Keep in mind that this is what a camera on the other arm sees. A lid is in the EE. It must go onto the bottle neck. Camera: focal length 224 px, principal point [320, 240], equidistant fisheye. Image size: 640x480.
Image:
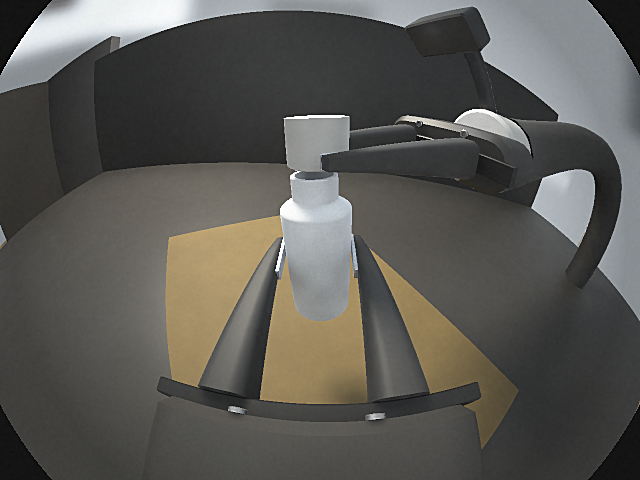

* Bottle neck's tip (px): [314, 174]
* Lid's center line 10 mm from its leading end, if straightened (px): [316, 140]
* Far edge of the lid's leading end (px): [317, 156]
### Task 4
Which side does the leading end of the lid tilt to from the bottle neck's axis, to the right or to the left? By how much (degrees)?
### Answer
1° left
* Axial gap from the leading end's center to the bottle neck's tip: 4 mm
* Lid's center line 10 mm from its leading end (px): [317, 140]
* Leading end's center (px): [317, 163]
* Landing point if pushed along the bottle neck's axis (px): [318, 173]
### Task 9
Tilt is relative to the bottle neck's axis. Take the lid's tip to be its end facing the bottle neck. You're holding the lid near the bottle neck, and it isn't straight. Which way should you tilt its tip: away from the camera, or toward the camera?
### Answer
toward
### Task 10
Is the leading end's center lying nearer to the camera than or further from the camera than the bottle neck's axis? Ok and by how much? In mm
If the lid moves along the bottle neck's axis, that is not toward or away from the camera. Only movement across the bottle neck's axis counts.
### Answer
1 mm further
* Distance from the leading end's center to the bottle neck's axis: 2 mm
